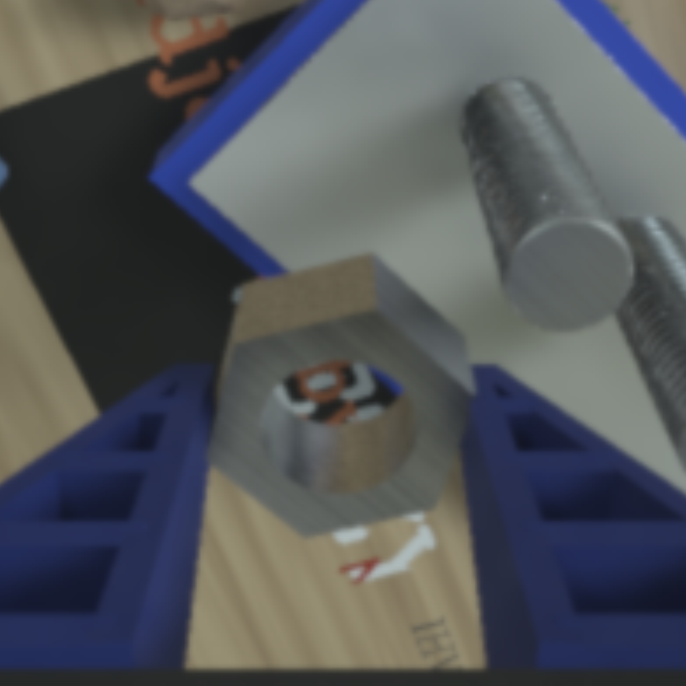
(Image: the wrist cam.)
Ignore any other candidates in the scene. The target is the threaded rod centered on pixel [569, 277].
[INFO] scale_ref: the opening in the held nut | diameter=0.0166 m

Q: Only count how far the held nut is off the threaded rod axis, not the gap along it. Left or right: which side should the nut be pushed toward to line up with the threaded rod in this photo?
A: right
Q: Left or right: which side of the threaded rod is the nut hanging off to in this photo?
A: left
